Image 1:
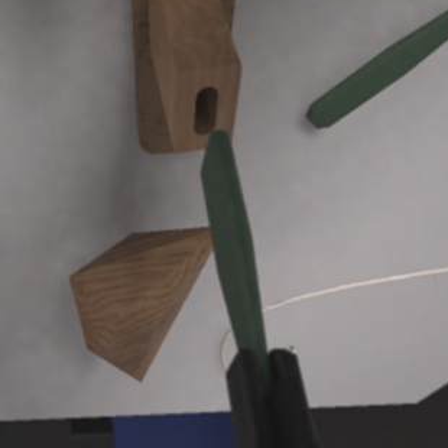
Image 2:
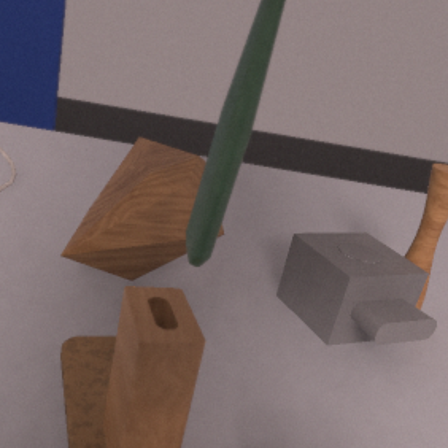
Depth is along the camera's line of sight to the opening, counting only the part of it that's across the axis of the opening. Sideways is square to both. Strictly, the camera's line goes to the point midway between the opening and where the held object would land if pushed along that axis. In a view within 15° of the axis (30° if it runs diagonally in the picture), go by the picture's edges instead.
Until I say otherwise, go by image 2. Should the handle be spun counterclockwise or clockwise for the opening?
Counterclockwise

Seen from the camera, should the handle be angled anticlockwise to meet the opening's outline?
Yes

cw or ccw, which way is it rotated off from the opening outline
cw

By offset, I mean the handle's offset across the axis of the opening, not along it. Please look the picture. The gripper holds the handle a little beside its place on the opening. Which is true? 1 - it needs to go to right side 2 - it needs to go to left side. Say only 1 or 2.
2

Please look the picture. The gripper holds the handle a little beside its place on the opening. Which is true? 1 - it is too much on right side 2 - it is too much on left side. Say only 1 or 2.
1

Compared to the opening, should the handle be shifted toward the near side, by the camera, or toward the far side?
Toward the far side, 6.4 mm.

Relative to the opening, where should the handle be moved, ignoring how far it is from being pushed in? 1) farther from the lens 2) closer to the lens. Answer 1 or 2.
1

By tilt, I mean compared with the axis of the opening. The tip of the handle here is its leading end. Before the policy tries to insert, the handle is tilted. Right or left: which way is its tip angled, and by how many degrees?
Left, 5 degrees
